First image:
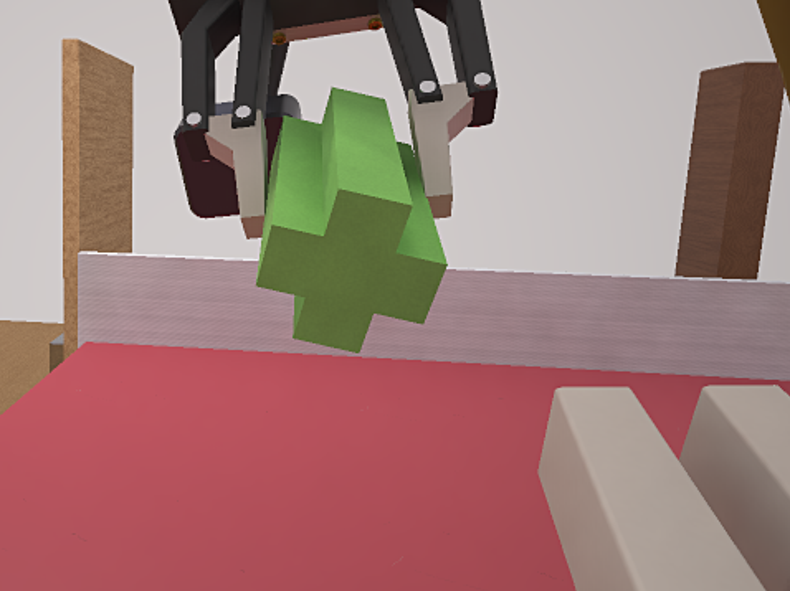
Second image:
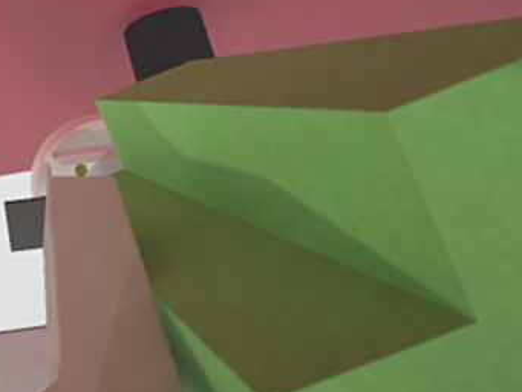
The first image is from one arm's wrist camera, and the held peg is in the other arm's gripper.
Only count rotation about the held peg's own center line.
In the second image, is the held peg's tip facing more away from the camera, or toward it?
Away
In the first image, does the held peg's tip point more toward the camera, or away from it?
Toward
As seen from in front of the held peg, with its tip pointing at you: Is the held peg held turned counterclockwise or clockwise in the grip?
Clockwise
